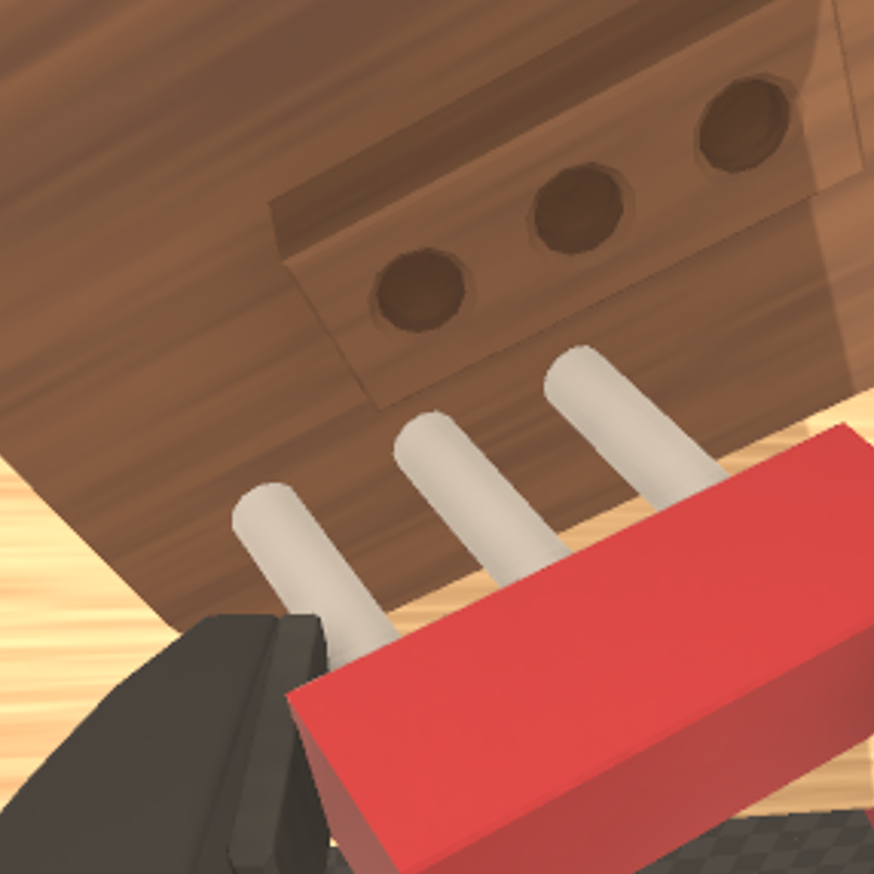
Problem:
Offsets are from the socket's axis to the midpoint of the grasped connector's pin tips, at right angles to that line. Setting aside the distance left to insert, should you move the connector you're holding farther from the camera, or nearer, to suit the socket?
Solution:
Nearer
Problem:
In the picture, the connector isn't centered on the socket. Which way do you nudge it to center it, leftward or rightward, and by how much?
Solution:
Rightward, 15.3 mm
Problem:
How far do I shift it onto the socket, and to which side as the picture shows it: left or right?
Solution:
15.3 mm to the right
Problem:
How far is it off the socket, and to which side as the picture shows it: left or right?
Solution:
15.3 mm to the left
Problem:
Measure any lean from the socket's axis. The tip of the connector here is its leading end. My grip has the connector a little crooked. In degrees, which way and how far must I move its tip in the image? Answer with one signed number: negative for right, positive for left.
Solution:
-17°
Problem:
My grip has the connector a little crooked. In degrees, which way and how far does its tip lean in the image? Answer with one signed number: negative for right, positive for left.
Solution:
17°
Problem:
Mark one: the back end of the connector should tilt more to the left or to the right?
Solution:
left
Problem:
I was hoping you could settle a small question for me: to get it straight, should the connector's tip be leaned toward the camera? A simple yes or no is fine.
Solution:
No
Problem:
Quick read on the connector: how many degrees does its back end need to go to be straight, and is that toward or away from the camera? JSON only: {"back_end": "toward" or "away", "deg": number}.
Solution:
{"back_end": "toward", "deg": 7}
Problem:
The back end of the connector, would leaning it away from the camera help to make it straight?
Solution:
No
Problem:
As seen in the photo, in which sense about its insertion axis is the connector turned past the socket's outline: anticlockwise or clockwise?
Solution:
clockwise
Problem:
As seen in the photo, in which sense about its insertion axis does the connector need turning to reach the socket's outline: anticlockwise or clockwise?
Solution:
anticlockwise
